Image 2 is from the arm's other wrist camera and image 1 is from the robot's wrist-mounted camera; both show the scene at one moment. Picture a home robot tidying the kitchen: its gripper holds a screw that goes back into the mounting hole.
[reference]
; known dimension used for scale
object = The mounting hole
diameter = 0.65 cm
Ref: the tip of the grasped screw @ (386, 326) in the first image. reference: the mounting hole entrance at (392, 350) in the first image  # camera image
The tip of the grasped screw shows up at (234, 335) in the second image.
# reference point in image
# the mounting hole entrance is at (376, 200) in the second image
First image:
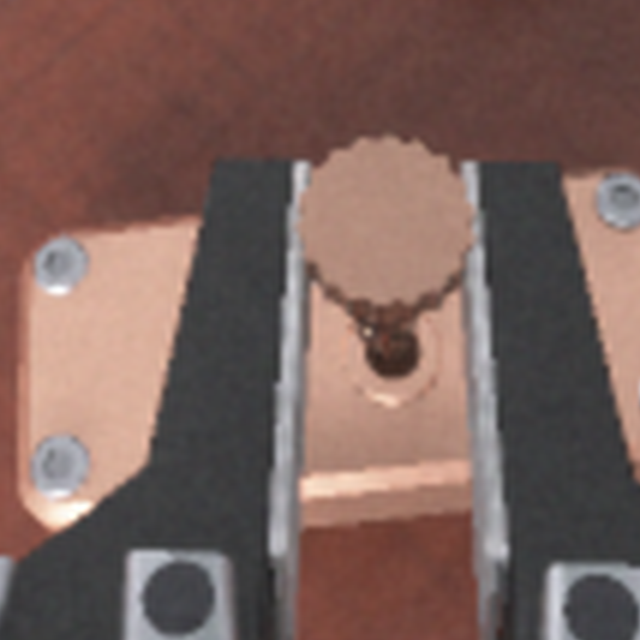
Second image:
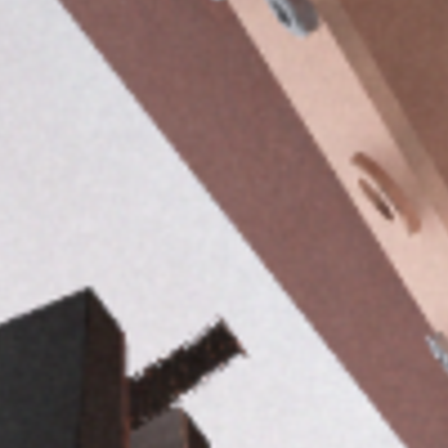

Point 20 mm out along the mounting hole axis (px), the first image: (389, 293)
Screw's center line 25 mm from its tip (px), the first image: (385, 228)
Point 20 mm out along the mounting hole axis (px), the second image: (236, 301)
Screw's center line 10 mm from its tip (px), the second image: (162, 384)
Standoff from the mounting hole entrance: 22.5 mm
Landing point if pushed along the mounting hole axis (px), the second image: (397, 218)
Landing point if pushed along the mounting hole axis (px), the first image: (389, 387)

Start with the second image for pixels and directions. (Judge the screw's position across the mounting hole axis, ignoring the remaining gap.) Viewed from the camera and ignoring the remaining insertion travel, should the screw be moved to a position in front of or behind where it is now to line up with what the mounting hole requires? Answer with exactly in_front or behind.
behind

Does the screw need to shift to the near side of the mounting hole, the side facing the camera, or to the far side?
far

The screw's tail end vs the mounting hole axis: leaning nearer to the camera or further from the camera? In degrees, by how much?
0°
